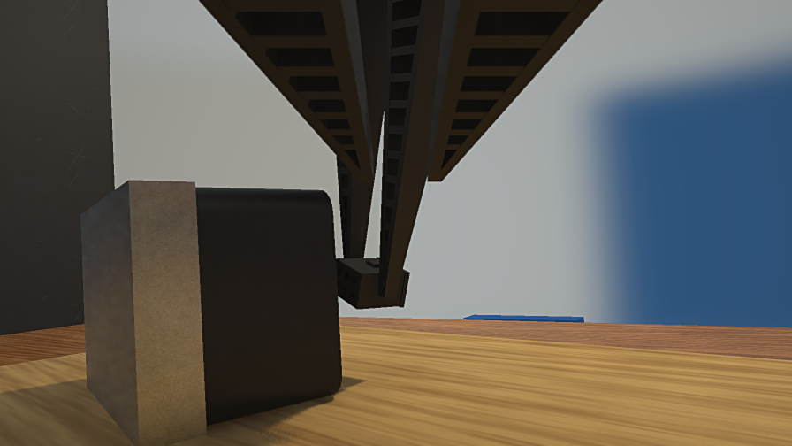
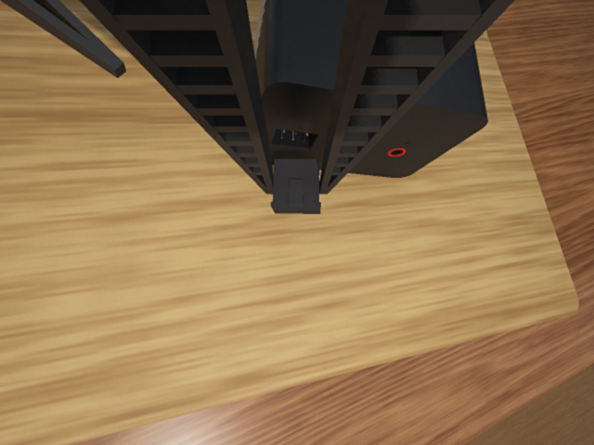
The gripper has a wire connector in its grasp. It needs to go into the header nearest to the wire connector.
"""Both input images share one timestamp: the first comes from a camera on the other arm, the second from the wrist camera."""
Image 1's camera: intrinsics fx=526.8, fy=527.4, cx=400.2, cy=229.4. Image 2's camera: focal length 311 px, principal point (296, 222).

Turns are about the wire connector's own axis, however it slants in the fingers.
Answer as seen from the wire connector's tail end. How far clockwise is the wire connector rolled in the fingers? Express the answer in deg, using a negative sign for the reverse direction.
-3.5

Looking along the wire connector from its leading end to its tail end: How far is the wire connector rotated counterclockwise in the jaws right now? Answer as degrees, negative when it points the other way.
-3.5

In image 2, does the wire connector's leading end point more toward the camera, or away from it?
Away
